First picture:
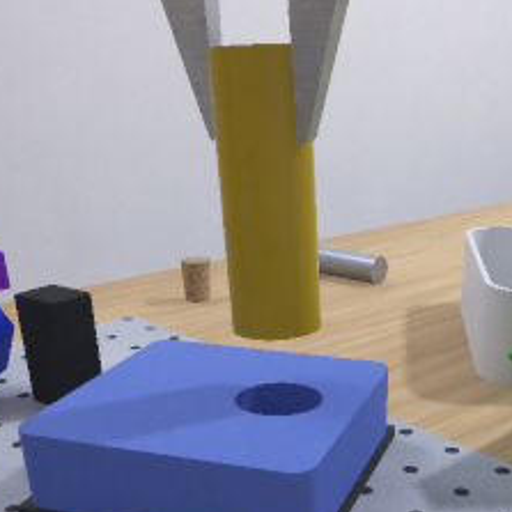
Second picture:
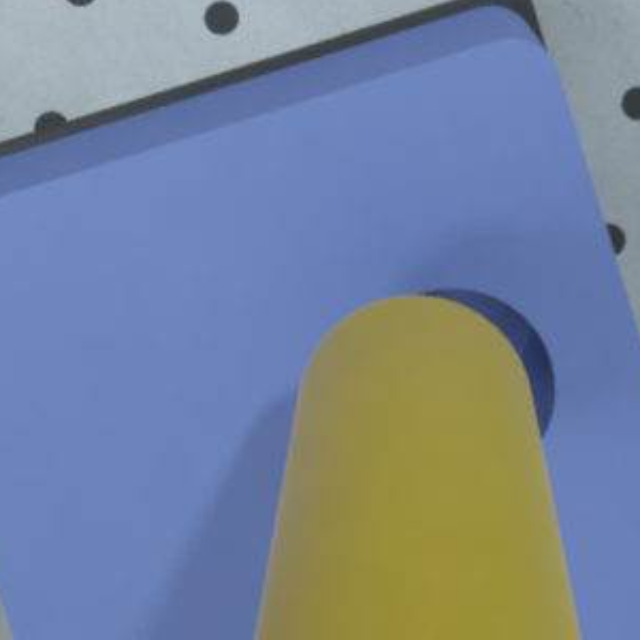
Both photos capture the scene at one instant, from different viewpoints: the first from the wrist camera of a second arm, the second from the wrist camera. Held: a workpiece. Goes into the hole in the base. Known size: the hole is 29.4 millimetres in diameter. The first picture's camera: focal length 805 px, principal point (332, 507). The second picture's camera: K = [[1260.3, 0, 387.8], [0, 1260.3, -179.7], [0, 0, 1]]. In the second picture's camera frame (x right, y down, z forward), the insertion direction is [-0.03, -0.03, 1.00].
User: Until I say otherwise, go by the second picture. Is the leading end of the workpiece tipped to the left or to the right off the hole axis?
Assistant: Right
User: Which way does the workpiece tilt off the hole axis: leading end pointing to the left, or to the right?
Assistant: Right
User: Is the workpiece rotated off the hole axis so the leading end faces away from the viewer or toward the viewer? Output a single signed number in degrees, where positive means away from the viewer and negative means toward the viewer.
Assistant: 0
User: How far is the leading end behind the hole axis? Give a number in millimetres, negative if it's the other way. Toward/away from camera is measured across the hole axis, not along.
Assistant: -9
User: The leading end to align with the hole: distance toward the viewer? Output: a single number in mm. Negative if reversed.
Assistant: -9
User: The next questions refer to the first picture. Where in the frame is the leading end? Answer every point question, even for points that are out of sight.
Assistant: (277, 327)
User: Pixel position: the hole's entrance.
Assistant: (278, 398)
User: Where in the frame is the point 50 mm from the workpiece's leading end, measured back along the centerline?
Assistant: (266, 163)
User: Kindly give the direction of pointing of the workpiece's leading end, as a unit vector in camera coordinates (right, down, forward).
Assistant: [0.03, 0.88, 0.47]
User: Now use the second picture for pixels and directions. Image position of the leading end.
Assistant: (415, 411)
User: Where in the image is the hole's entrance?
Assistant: (451, 391)
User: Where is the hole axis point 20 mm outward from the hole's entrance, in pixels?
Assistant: (463, 469)
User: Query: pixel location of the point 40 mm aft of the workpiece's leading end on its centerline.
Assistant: (417, 629)
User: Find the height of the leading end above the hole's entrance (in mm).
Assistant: 21 mm
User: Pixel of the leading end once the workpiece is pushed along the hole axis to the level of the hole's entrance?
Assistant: (407, 336)
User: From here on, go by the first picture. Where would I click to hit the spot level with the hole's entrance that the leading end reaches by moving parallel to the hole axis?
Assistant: (279, 387)
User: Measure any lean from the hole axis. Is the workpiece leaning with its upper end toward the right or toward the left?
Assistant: Its upper end is leaning toward the left.
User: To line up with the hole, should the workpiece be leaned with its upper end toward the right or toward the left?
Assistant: Its upper end should be leaned toward the right.
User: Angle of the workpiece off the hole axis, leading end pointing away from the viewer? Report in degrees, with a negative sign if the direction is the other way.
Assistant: -2
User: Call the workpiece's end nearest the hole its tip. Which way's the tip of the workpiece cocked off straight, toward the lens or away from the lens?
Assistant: Toward
